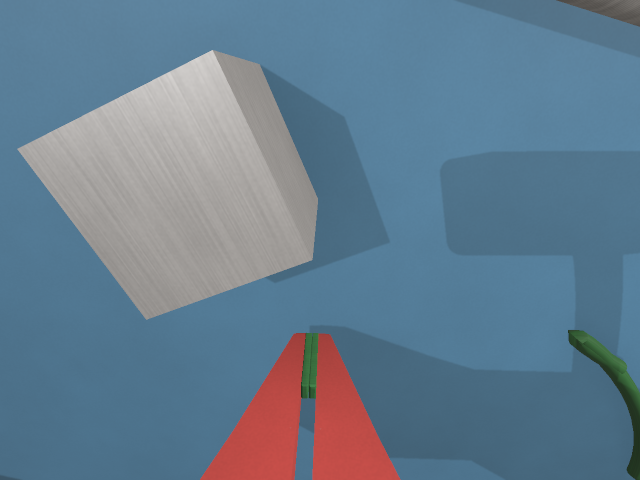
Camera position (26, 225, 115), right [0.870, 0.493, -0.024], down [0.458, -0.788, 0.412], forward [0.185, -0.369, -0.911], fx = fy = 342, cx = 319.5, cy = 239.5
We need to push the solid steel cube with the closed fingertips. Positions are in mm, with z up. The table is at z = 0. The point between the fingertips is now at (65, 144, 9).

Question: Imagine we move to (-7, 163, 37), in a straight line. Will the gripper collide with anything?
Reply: Yes.
